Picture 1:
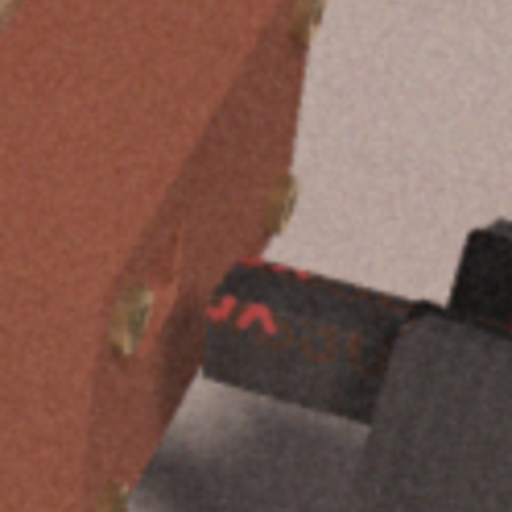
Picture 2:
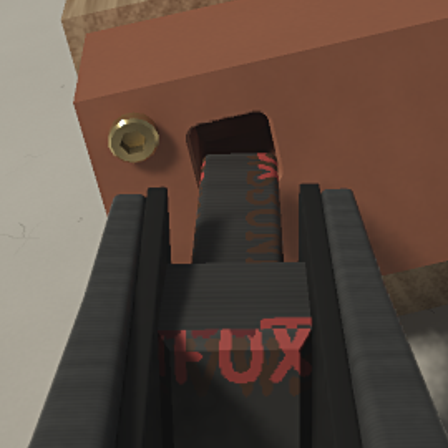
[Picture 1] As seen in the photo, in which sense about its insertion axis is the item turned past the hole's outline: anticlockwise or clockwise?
clockwise
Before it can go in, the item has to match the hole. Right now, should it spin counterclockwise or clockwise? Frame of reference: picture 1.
counterclockwise
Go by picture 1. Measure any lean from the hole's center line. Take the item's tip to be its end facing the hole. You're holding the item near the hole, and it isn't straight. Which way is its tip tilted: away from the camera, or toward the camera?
away
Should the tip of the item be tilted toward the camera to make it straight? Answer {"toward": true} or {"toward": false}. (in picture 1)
{"toward": true}
